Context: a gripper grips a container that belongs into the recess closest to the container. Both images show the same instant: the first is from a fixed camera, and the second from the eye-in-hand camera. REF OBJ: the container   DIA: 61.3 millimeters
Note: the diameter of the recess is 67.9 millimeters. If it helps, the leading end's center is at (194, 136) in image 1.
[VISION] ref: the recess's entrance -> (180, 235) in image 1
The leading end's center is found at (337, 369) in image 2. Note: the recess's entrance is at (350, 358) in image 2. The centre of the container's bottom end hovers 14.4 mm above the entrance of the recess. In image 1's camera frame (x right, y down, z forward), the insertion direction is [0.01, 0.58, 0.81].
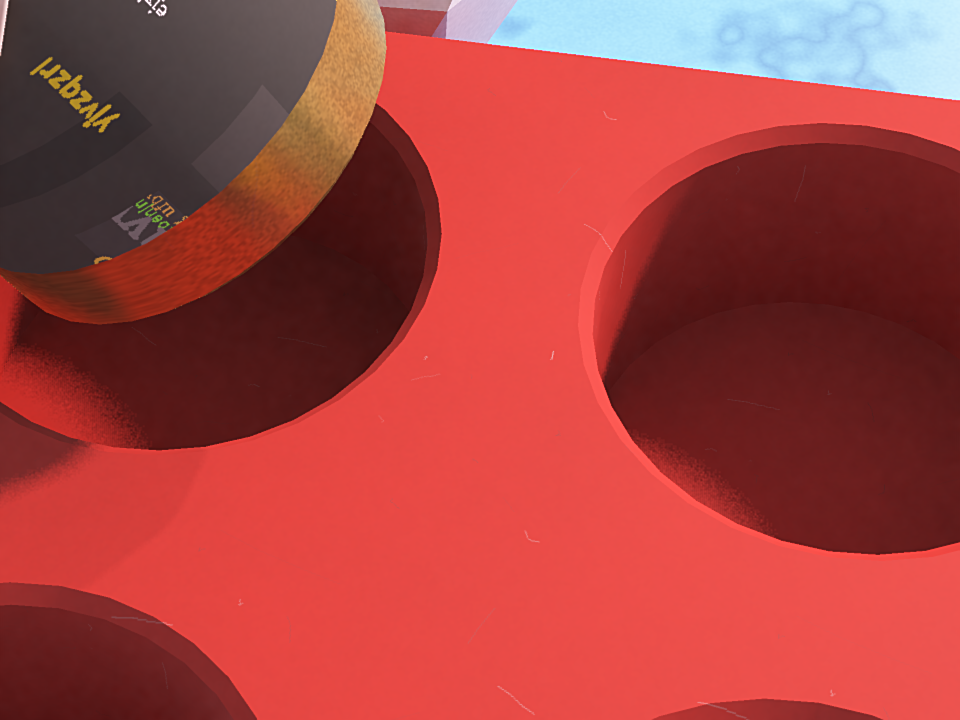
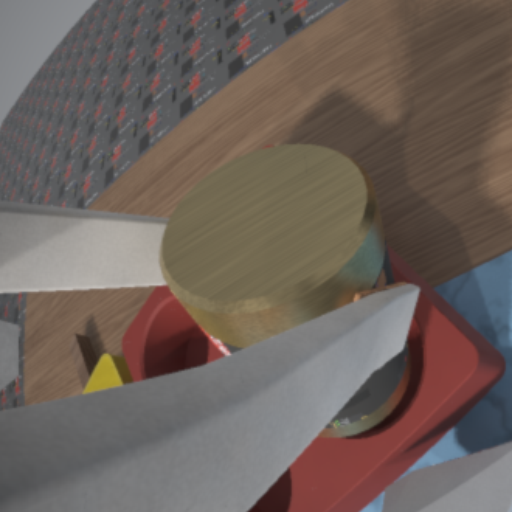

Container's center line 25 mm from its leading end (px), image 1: (79, 16)
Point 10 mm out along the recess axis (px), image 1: (170, 187)
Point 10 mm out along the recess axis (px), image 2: (338, 356)
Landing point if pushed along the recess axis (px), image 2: (354, 371)
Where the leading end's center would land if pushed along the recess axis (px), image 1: (208, 206)

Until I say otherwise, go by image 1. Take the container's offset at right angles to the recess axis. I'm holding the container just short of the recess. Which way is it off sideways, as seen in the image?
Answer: Right.

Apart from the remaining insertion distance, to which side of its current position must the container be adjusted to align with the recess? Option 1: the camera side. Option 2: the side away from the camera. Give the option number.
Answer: 1

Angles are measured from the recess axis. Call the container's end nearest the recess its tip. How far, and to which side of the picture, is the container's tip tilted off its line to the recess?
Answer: 27° to the right

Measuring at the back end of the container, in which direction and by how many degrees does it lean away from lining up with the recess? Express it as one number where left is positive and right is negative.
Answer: +27°

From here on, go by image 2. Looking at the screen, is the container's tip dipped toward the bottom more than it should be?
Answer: Yes
